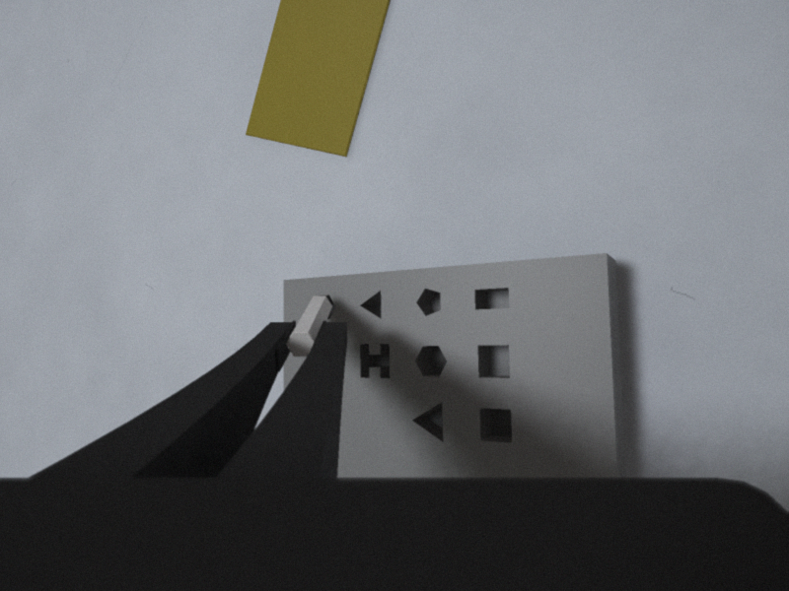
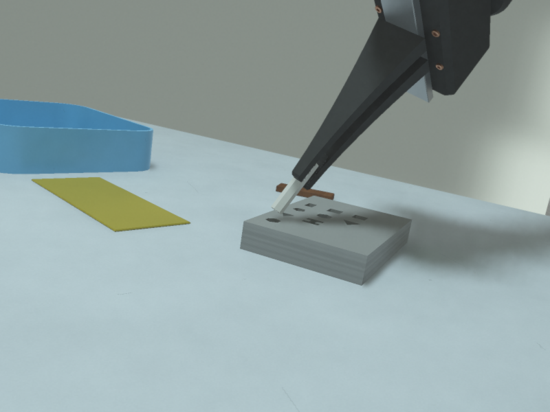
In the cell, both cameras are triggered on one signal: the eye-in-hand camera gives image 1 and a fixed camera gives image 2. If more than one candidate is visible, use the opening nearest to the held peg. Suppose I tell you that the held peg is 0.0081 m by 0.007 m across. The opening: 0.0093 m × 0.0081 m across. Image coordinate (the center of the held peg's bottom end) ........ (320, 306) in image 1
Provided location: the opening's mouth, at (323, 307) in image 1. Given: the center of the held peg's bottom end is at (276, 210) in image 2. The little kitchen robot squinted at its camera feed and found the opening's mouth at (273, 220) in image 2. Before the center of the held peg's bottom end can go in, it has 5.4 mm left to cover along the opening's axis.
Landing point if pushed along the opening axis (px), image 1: (329, 306)
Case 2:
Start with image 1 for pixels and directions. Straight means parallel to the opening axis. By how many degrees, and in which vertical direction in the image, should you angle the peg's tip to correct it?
16° down
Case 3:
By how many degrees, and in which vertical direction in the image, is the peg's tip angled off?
16° up
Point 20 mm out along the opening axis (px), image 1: (284, 304)
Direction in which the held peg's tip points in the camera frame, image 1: [0.00, -0.25, 0.97]
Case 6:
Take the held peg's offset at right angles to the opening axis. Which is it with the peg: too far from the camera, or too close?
Too close to the camera, 2.5 mm.
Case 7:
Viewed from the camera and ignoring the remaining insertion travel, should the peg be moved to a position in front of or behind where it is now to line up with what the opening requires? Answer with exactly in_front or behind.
behind
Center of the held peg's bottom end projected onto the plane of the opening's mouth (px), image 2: (274, 219)
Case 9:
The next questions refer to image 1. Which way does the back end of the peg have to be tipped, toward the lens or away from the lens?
Away from the lens
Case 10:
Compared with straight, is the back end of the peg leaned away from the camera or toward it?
Toward the camera
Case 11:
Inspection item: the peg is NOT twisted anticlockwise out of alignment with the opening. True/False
True
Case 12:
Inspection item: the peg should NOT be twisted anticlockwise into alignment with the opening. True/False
False
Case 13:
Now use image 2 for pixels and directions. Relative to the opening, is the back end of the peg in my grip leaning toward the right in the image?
Yes
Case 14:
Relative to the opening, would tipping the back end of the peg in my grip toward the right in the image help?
No
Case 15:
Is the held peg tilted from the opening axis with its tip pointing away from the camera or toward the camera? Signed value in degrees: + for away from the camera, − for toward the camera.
-18
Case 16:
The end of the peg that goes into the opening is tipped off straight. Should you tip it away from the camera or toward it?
away
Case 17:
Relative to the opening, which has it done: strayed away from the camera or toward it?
away
